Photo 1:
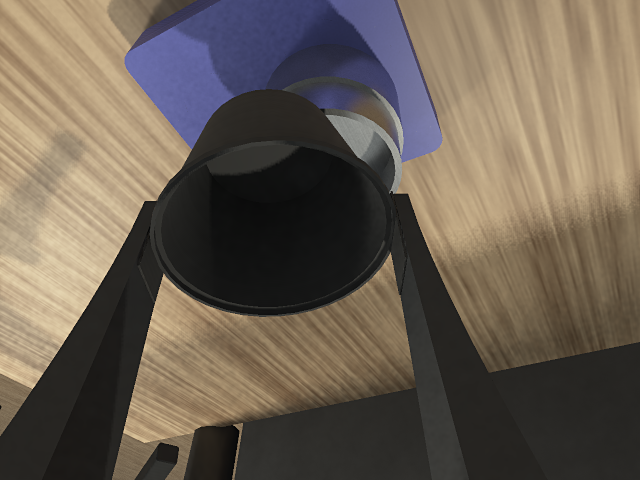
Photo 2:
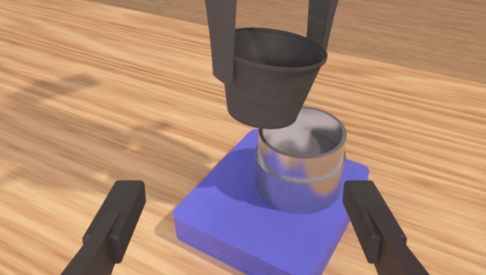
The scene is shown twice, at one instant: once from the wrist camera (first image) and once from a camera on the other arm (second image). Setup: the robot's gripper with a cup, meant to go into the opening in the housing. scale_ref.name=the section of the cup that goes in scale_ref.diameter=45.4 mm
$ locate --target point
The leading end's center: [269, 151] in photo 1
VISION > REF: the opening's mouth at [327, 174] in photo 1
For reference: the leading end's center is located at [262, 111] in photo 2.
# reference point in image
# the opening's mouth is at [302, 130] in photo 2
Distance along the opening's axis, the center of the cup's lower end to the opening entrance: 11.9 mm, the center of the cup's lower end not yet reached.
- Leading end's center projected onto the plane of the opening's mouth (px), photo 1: [273, 132]
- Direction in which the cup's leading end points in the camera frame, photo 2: [-0.12, 0.85, 0.52]
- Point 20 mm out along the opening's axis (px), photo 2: [304, 104]
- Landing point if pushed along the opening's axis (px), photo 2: [261, 126]
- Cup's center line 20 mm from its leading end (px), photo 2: [266, 82]

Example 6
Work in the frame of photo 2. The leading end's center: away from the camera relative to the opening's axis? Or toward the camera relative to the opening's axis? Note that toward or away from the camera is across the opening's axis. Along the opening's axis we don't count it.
Away

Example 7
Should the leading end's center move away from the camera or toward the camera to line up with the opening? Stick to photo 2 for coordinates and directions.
Toward
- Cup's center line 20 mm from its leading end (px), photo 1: [273, 188]
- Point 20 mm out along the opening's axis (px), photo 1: [325, 210]

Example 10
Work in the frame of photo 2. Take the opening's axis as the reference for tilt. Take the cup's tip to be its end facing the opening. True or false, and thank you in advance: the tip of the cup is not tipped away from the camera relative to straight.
True

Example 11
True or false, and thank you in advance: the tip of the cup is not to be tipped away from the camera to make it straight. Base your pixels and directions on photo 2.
False

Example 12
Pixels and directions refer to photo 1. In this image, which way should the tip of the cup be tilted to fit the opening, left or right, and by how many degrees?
Right, 9 degrees
